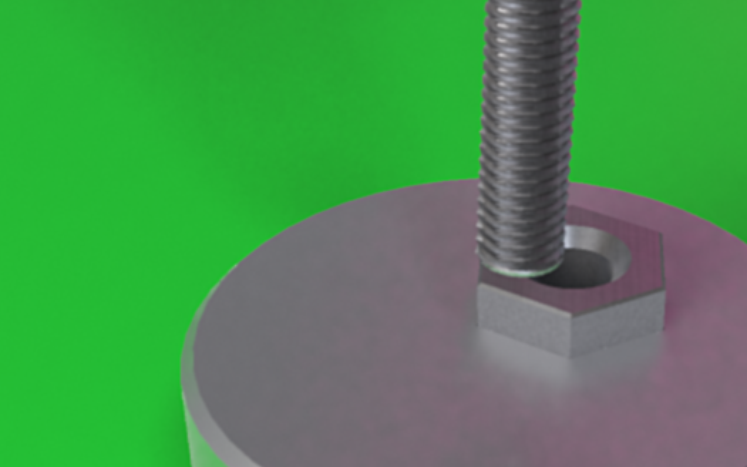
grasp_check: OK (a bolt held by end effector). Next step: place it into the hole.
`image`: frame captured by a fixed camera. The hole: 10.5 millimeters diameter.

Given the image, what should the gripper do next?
Swing the bolt's tail end 2 degrees to the left, pivoting on its leading end. Move the bolt 6.0 mm to the right and 15.9 mm further from the camera. Then guide it straight in.
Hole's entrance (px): [571, 256]
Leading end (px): [520, 254]
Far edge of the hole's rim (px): [571, 234]
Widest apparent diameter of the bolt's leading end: 86 px
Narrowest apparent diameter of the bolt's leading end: 45 px
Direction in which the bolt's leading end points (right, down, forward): [-0.05, 0.83, 0.56]
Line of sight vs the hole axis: 58 degrees
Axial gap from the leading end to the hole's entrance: 10.1 mm
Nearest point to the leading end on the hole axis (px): [573, 184]
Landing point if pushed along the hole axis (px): [519, 330]
